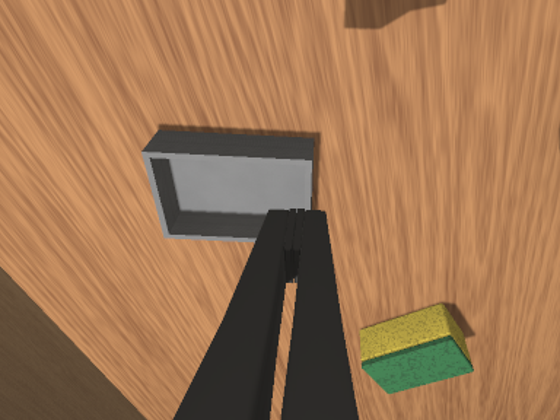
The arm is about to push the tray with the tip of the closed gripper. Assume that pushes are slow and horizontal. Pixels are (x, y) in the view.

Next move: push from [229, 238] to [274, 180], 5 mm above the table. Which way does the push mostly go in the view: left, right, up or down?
up

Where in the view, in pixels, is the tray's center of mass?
[238, 186]

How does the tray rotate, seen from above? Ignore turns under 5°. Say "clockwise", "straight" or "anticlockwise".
anticlockwise
